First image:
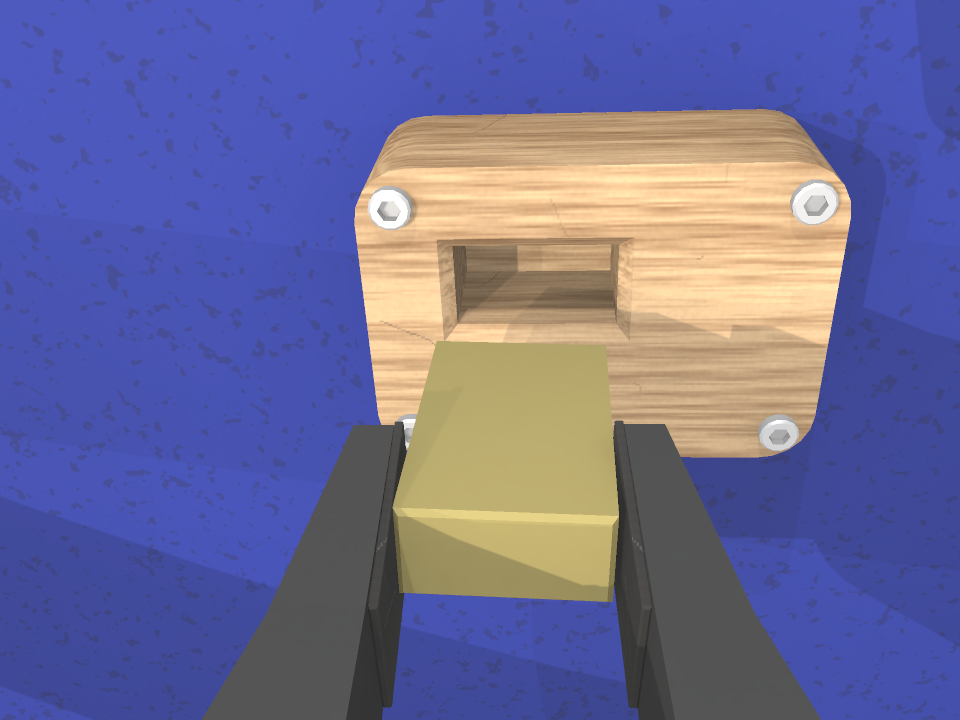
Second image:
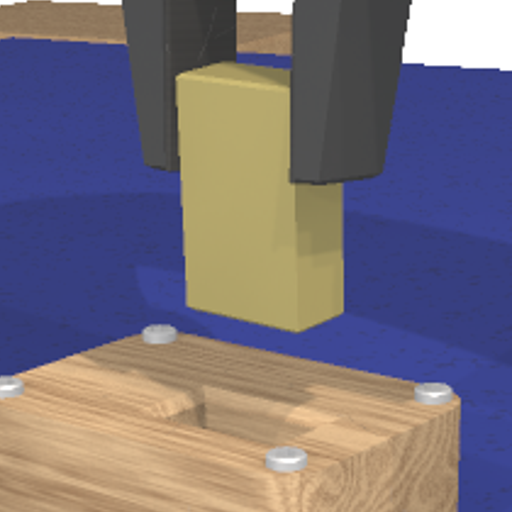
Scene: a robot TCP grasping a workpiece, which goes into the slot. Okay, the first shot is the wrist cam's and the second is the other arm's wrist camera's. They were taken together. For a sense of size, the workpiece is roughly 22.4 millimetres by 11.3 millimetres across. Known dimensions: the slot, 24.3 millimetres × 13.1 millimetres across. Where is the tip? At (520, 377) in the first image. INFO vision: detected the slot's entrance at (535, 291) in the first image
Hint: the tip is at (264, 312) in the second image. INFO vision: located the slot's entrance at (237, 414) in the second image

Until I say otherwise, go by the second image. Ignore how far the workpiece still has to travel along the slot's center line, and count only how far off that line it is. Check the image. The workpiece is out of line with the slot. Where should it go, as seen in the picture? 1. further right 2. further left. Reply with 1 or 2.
2
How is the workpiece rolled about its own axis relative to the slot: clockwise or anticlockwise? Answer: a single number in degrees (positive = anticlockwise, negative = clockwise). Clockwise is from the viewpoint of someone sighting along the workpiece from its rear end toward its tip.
-1.5
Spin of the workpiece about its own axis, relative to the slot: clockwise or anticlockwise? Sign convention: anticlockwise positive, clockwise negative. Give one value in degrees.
-1.5
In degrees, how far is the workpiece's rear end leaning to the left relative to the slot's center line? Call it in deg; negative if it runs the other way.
1.2
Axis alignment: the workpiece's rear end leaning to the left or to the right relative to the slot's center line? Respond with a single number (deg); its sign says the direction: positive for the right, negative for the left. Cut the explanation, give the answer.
-1.2
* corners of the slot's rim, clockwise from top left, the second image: (152, 410), (205, 390), (324, 418), (272, 440)
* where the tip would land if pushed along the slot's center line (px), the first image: (524, 321)
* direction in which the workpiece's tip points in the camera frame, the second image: [0.04, 0.91, 0.41]
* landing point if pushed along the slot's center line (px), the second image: (265, 408)
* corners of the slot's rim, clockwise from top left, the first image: (451, 252), (620, 250), (616, 330), (456, 330)
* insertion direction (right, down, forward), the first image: [0.06, -0.53, 0.85]
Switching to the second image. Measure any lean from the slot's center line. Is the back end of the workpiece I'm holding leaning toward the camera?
Yes.
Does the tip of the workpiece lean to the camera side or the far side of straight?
It leans to the far side, by 2.6°.
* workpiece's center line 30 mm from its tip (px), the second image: (258, 121)
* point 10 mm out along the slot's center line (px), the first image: (534, 325)
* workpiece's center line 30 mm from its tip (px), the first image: (508, 515)
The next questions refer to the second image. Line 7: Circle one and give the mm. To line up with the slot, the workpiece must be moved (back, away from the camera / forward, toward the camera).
Forward, toward the camera, 2.7 mm
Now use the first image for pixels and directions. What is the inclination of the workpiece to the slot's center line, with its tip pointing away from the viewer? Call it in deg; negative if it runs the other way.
2.8
